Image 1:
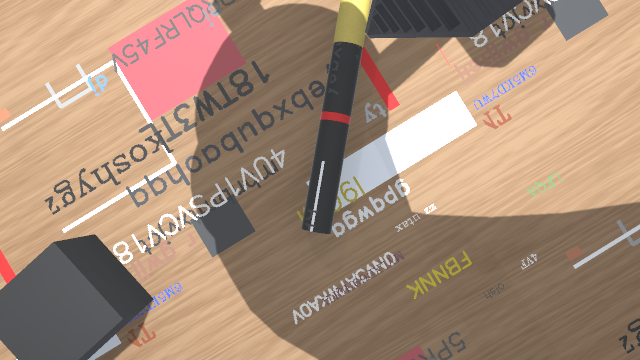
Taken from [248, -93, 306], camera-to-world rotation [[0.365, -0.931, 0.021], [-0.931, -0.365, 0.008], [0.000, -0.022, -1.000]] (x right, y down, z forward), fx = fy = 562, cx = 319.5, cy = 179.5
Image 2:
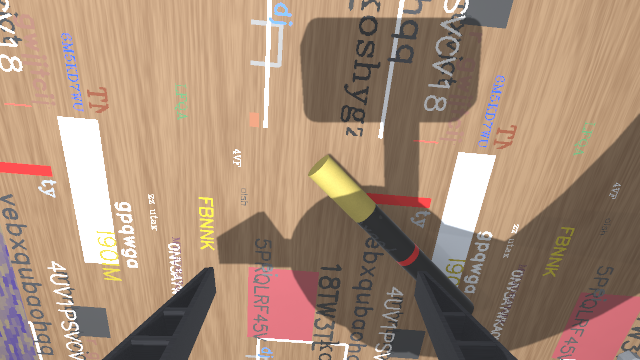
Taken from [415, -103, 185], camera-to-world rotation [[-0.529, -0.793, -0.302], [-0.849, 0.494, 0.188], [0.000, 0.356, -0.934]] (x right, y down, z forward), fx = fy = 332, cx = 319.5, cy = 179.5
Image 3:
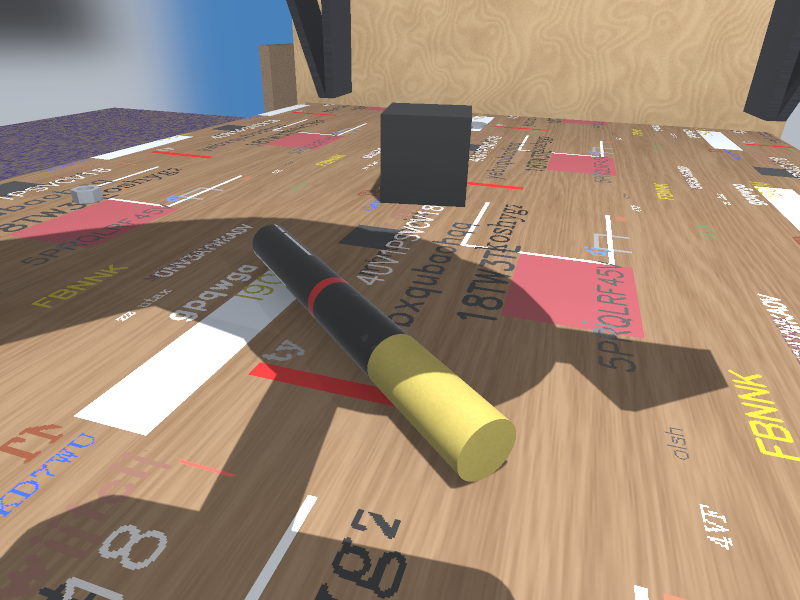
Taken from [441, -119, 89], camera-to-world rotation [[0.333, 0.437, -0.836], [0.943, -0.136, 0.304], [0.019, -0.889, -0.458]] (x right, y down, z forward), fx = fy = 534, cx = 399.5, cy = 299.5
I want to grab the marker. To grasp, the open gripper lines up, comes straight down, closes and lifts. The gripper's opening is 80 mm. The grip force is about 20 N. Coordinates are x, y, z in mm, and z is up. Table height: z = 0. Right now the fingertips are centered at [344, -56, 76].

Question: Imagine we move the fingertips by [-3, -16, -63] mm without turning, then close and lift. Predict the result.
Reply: It slips out of the fingers as they lift.
